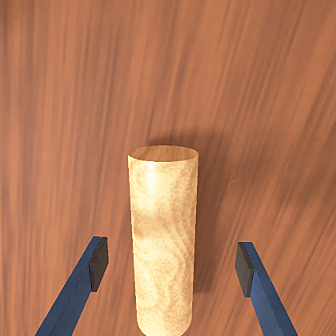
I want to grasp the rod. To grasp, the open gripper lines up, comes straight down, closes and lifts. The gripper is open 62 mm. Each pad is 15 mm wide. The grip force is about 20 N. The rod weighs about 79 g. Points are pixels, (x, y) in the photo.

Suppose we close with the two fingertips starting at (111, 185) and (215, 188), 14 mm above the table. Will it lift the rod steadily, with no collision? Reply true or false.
true
